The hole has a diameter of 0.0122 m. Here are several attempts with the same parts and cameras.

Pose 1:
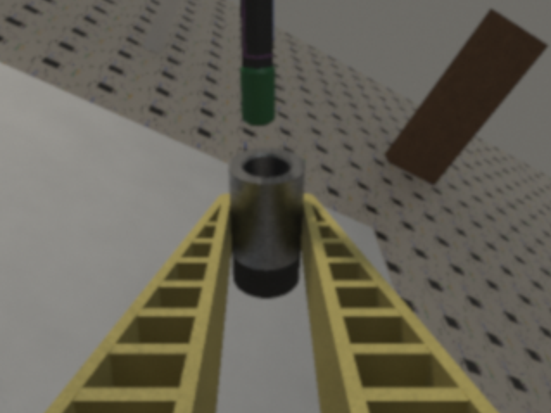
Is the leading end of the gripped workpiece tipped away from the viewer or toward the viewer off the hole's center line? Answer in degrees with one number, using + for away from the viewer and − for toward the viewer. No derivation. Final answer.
-2.4

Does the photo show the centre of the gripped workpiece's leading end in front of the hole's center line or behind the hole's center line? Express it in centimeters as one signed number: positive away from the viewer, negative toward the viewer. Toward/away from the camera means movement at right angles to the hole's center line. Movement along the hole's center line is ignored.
0.08
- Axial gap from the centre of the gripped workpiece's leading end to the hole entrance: 1.15 cm

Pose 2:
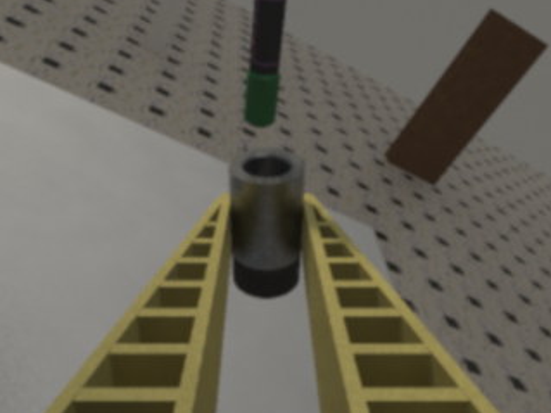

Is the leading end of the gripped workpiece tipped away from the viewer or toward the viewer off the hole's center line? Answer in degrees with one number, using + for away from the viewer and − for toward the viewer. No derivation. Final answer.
1.8

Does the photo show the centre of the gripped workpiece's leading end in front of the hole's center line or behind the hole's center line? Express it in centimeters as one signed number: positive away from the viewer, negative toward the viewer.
0.74
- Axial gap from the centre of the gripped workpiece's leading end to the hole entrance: 0.85 cm

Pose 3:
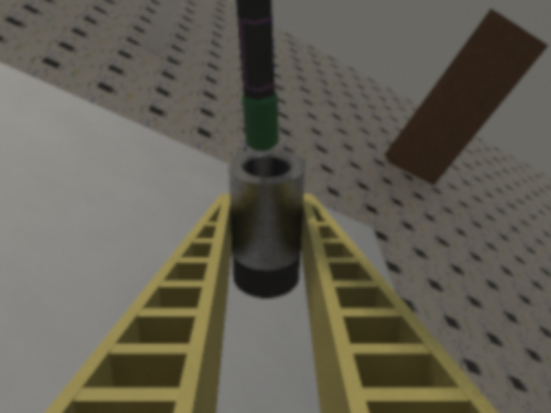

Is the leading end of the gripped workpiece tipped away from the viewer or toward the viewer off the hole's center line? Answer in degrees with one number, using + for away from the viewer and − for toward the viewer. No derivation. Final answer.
7.0

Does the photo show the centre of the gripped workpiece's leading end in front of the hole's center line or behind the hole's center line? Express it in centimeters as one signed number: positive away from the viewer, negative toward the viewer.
-0.27
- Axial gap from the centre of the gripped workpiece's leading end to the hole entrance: 0.71 cm

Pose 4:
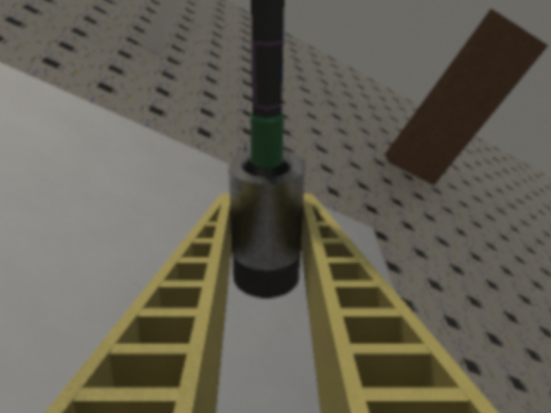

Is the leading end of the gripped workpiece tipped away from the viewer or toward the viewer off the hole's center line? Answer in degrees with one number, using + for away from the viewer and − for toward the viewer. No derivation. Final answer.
0.0

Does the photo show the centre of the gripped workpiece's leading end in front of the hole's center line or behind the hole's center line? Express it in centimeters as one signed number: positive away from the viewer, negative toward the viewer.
0.00
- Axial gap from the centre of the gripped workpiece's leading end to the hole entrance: 0.04 cm

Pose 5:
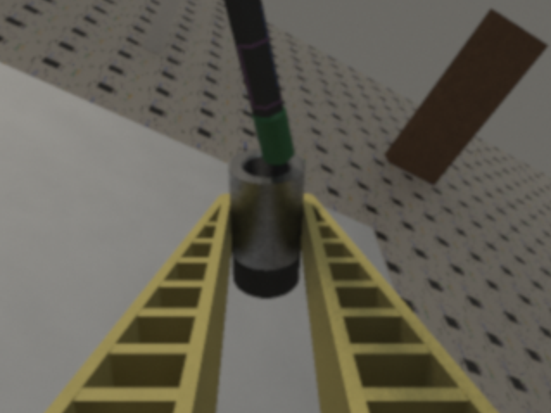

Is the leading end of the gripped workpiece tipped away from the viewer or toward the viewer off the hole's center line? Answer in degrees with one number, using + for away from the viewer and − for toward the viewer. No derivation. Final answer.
7.1

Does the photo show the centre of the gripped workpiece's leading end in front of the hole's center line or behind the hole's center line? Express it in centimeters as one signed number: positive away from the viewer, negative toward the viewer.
-0.12
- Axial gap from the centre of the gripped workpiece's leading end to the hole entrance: 0.27 cm

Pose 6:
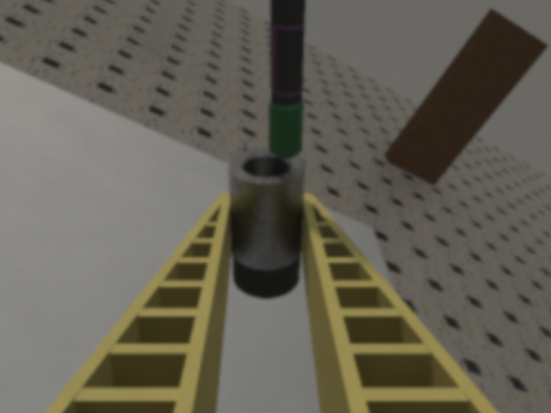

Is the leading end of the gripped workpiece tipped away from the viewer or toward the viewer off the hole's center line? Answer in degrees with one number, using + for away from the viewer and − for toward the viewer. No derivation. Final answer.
1.8

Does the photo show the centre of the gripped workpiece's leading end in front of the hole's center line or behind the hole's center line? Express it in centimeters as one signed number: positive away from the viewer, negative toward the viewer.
-0.20
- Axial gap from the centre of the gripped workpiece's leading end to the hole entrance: 0.45 cm

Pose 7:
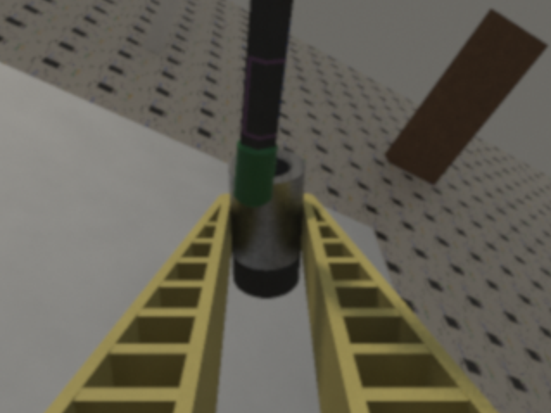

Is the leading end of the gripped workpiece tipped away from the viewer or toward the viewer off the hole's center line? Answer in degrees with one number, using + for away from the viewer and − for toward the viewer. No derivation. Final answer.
2.0

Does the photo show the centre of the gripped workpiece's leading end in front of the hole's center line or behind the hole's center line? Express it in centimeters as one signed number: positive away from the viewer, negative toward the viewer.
-2.42
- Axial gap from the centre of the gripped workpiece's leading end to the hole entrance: 0.46 cm

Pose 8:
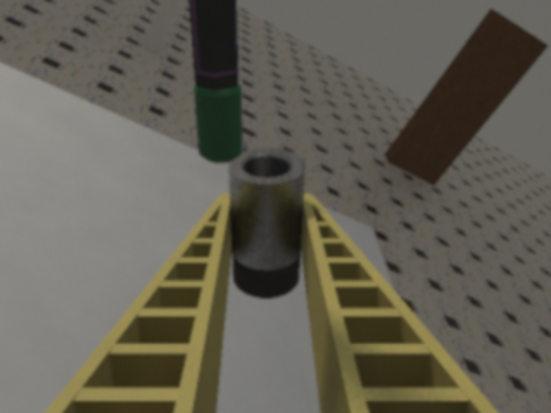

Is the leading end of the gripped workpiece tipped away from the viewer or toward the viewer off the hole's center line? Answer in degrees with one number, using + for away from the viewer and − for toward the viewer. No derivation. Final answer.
0.0

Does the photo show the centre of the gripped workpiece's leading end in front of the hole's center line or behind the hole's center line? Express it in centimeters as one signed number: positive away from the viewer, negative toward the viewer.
-3.16
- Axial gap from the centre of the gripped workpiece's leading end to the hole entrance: 1.89 cm
